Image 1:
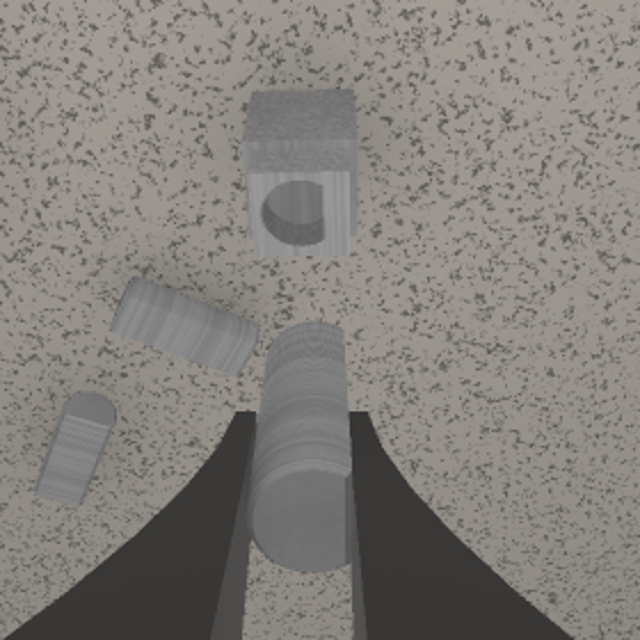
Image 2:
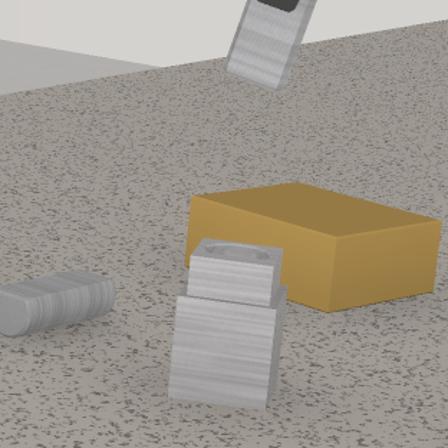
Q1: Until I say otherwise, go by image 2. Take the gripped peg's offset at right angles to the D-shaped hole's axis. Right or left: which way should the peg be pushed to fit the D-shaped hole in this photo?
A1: It should be pushed to the right.

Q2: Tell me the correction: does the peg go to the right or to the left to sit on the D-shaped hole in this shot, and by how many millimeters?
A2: To the right, 0.7 millimeters

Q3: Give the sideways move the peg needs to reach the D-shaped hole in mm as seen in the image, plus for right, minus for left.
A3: +0.7 mm

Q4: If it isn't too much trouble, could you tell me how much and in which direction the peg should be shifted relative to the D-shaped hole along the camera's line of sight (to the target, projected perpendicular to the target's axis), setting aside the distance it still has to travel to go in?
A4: 3.6 mm away from the camera

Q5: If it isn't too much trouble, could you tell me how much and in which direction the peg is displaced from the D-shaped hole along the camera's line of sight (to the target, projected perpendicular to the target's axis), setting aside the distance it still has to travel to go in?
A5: 3.6 mm toward the camera

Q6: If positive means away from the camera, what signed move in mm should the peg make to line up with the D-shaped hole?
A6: +3.6 mm

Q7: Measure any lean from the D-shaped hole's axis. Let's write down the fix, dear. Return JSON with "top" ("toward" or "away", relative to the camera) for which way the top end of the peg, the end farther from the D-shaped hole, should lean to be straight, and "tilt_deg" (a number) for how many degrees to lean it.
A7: {"top": "away", "tilt_deg": 2}

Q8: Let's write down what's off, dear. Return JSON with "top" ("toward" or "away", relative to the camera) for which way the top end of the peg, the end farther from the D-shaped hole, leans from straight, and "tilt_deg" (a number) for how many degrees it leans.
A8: {"top": "toward", "tilt_deg": 2}

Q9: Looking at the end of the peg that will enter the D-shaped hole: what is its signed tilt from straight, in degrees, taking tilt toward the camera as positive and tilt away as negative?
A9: -2°

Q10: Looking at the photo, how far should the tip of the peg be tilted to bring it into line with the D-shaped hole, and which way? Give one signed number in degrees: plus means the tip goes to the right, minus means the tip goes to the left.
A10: 14°

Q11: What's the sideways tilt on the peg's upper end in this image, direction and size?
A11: Right, 14°
